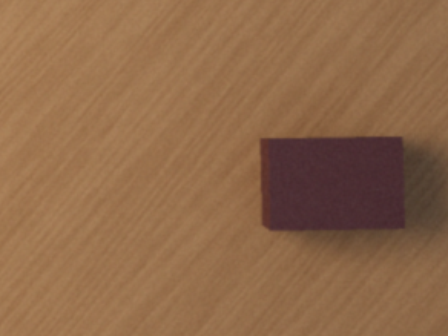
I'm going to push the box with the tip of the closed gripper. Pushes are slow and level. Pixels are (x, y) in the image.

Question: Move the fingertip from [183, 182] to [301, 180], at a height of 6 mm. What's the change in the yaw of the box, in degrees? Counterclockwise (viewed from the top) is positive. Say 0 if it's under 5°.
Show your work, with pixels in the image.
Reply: In the image, it goes mostly right.
The center of mass is at [330, 182]. Projected to the push's height, it's at [325, 181].
The push's line passes through the center of mass.
Pushing right, through the center of mass, slides it with almost no turn.
Answer: 0
